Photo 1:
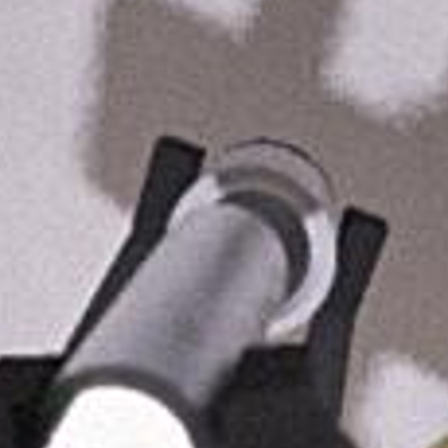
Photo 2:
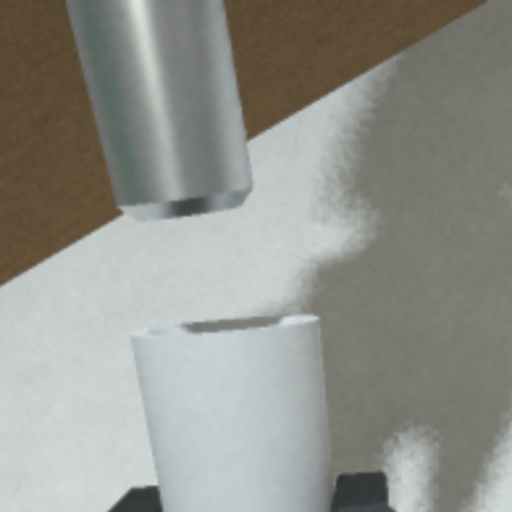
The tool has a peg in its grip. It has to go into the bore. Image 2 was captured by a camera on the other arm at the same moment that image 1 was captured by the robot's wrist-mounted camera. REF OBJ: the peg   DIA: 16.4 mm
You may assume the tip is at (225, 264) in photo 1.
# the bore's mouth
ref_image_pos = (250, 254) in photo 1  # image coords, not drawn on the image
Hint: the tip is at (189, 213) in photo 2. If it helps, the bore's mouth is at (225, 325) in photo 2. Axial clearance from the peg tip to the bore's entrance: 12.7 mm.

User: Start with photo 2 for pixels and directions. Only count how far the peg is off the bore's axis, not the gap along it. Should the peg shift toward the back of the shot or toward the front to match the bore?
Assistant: Toward the front
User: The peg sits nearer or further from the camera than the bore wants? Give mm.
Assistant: Further, 1 mm.
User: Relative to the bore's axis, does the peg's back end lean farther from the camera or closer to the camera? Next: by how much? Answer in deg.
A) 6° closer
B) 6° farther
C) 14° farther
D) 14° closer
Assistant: A
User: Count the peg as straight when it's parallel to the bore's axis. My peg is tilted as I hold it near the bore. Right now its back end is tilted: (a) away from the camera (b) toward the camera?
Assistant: b
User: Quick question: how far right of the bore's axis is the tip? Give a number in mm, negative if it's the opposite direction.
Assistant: -3
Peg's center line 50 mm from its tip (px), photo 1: (138, 423)
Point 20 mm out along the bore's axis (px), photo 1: (239, 286)
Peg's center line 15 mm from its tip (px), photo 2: (157, 58)
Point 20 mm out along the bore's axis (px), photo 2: (200, 139)
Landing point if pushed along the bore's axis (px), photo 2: (205, 326)
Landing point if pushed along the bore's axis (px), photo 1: (233, 245)
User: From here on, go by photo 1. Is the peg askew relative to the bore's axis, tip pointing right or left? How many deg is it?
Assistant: Right, 4°
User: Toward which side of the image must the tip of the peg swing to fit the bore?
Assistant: Left
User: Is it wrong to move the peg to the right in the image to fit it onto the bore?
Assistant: No
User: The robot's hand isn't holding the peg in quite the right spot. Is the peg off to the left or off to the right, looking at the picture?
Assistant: It's off to the left.
